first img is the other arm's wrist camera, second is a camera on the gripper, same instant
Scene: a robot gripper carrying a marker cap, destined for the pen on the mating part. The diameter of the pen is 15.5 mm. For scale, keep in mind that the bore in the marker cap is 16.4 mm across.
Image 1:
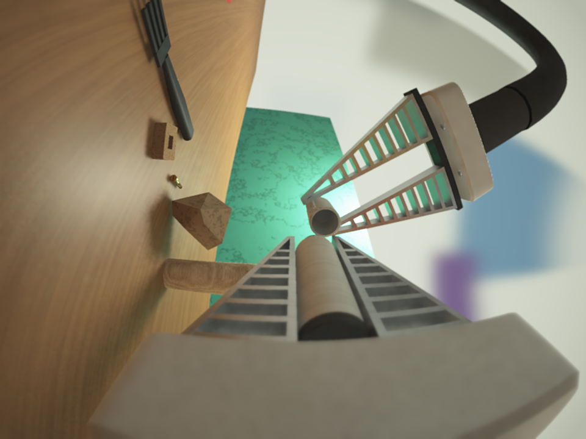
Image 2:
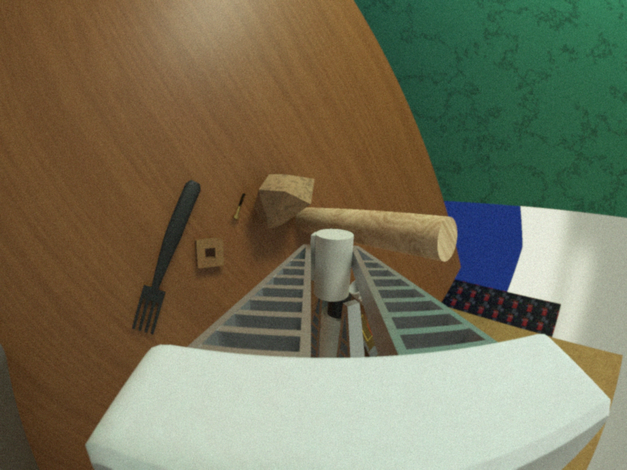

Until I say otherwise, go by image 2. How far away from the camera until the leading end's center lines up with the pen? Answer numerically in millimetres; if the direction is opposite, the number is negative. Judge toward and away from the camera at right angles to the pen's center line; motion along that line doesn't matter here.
13
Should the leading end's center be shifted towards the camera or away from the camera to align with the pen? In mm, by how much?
away, 13 mm
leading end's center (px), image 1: [325, 222]
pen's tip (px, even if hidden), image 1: [312, 241]
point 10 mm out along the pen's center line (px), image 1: [311, 236]
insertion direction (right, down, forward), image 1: [0.00, 0.26, -0.97]
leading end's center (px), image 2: [331, 293]
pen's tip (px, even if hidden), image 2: [341, 283]
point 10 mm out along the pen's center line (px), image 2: [342, 268]
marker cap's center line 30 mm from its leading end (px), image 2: [334, 241]
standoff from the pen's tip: 0 mm
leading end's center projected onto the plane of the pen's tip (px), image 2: [331, 293]
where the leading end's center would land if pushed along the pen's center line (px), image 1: [325, 222]
